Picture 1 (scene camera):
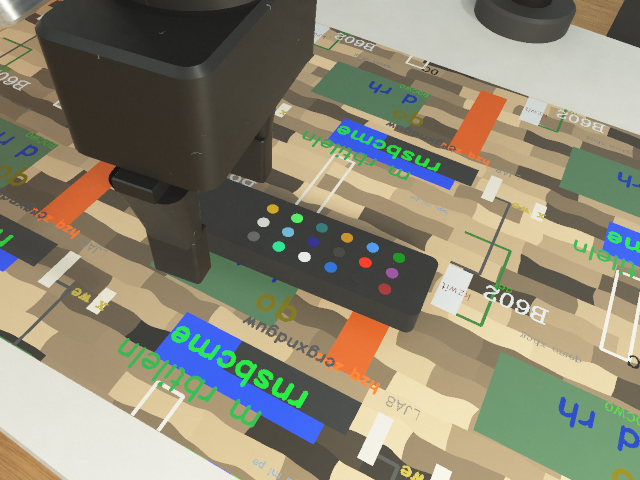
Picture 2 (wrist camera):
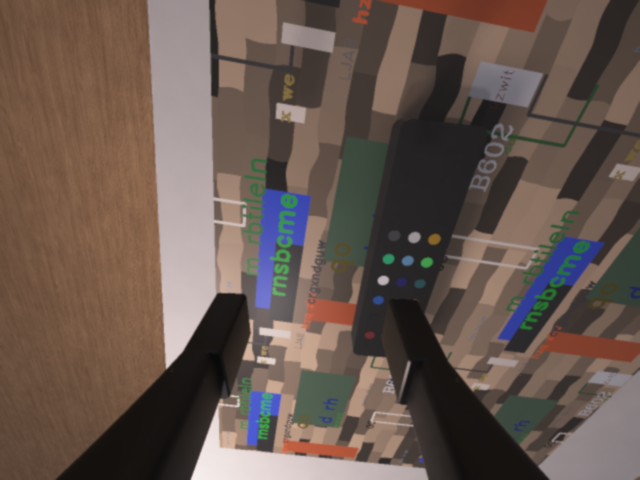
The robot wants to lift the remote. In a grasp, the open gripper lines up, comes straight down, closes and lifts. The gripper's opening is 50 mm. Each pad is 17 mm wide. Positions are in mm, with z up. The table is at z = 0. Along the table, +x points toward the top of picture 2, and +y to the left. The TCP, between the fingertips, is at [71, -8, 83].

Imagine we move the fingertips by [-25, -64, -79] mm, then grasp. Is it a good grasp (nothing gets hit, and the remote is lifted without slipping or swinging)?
No

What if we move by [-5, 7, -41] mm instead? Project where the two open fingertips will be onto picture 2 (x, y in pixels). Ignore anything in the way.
[257, 266] and [353, 270]

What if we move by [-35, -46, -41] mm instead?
[355, 312] and [443, 315]

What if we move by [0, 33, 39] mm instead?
[65, 430] and [276, 437]
